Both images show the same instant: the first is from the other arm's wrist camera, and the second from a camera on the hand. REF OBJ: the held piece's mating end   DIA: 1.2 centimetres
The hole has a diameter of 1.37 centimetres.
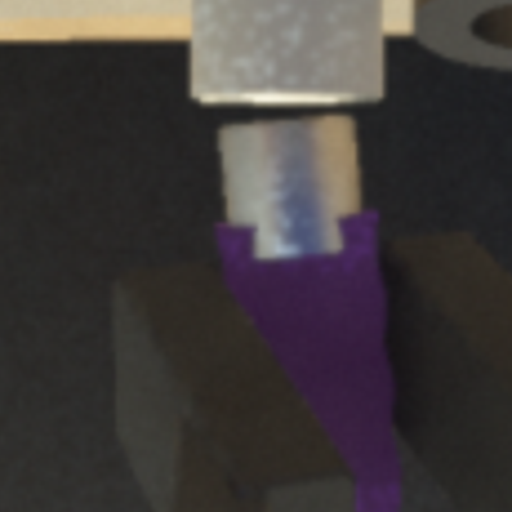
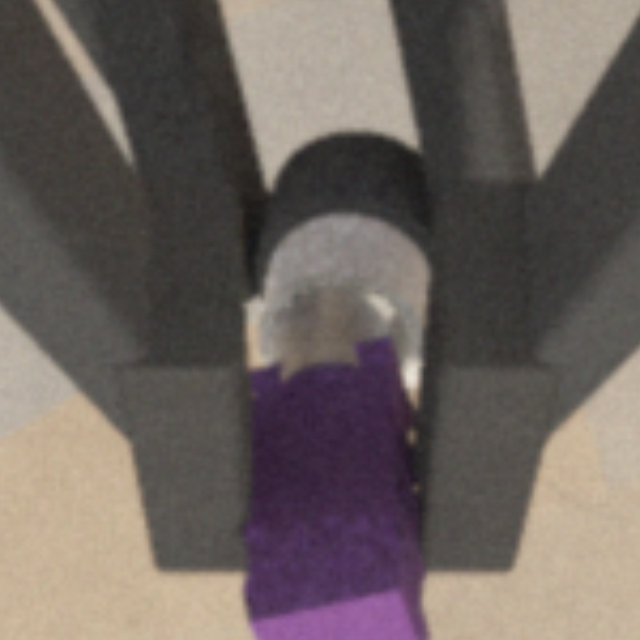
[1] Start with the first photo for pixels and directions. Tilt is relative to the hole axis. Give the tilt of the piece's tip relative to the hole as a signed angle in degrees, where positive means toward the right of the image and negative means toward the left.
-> -6°

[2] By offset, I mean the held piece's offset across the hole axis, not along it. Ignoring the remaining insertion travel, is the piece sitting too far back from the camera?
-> No.

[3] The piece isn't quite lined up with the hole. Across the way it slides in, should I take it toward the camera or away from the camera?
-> away
